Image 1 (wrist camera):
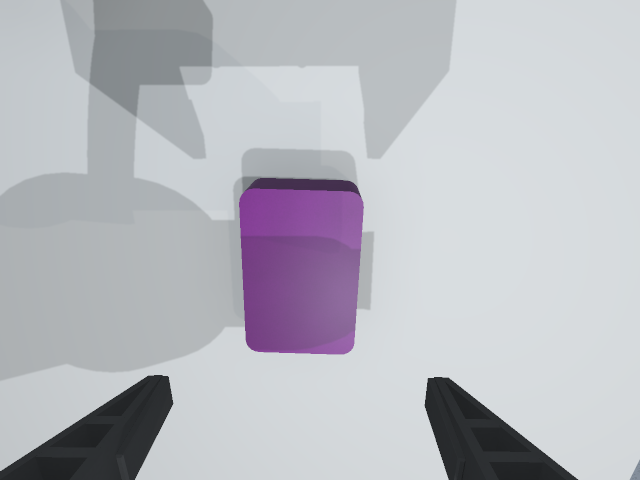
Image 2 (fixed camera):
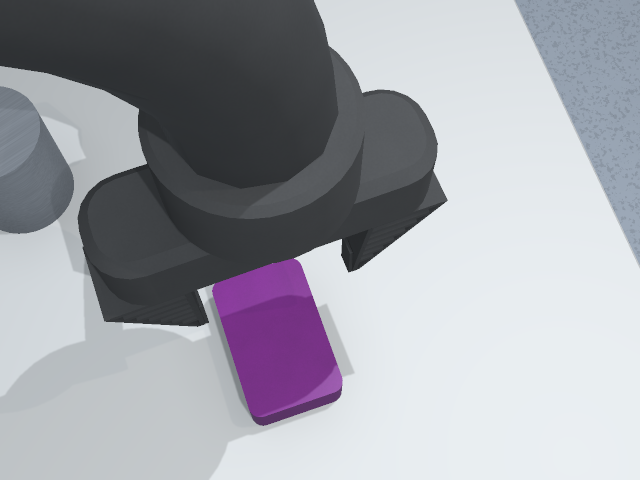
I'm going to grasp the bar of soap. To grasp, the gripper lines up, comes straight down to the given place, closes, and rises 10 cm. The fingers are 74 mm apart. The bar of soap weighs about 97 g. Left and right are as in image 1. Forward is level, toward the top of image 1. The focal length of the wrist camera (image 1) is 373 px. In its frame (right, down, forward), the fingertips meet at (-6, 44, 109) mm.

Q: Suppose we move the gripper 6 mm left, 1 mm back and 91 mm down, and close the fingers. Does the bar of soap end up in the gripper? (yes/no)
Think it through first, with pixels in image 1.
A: Open fingertips: (228, 264) and (370, 265)
Their height above the table: 9 mm
Way in: clear.
The fingers overlap it by 16 mm from their tips.
Width at the pads: 55 mm
Once gripped, the pads press on it head-on.
Weight: about 97 g
Center of mass: (302, 267), 1 mm horizontally from the middle of where it's gripped
The pads can hold that.
Answer: yes
